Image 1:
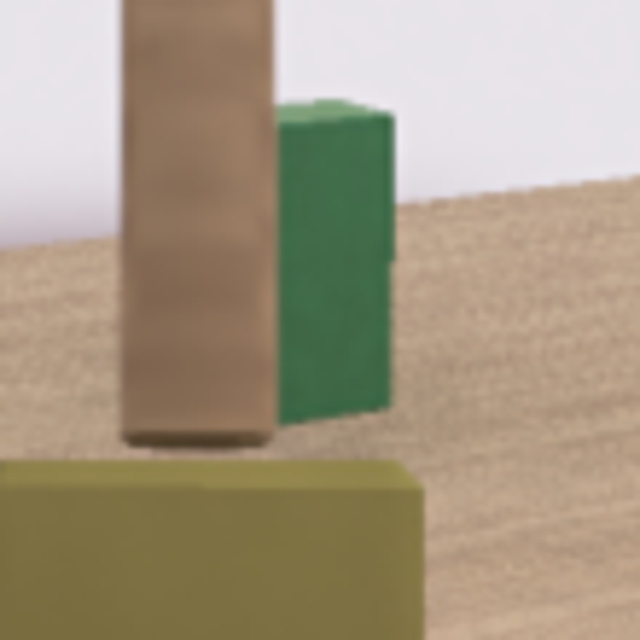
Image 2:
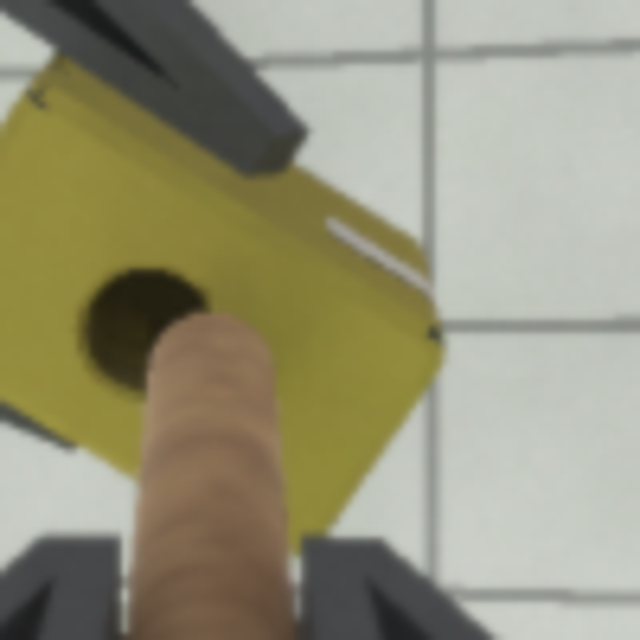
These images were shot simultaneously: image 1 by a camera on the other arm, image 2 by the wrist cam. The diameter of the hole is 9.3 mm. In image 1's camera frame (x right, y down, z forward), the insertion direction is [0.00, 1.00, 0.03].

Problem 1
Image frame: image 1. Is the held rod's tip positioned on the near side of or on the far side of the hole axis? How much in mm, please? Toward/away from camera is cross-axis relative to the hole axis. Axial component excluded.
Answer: Far side, 5 mm
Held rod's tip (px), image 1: [197, 445]
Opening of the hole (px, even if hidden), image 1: [204, 467]
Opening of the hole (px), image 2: [148, 332]
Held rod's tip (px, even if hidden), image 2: [211, 371]
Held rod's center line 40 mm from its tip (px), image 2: [210, 576]
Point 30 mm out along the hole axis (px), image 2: [114, 457]
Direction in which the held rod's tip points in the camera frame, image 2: [0.01, -0.31, 0.95]
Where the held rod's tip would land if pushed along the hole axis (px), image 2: [212, 366]
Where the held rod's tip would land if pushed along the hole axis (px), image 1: [197, 469]
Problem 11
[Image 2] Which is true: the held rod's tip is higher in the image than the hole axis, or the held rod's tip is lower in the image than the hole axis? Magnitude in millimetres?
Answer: Lower, 2 mm
